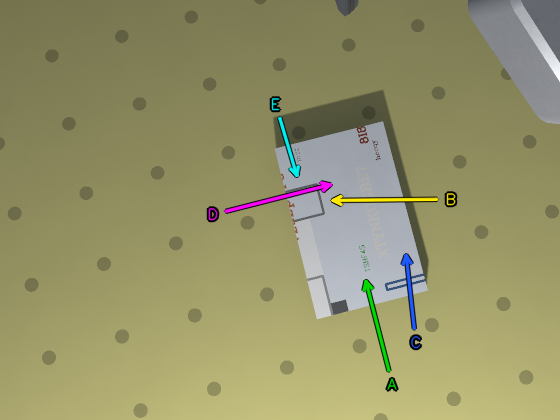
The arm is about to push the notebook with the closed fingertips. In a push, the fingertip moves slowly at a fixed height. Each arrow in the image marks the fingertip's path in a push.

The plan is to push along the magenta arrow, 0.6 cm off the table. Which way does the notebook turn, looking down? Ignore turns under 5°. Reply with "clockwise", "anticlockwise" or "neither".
clockwise
